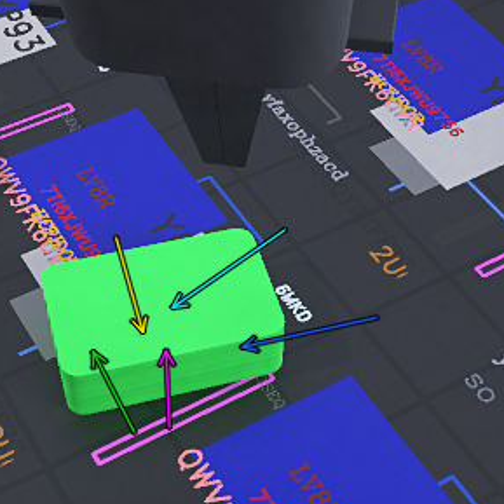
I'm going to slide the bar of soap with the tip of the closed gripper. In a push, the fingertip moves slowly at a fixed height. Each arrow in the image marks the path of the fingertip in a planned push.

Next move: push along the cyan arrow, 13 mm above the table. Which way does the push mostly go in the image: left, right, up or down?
left

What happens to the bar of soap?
It slides along with almost no turn.
